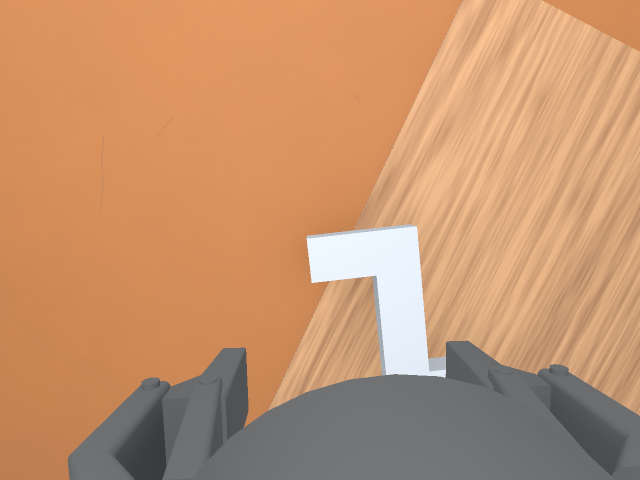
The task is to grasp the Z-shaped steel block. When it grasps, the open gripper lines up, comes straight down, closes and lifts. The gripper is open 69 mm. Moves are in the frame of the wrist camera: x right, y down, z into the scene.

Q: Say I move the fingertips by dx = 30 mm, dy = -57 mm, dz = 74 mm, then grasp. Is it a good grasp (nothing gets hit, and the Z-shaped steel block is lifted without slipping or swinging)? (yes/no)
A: no

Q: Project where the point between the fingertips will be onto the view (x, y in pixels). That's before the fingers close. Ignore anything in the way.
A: (394, 222)

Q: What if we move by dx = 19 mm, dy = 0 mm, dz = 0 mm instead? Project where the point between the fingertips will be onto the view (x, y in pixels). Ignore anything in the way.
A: (402, 376)

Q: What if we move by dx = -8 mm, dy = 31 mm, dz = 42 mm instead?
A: (322, 414)
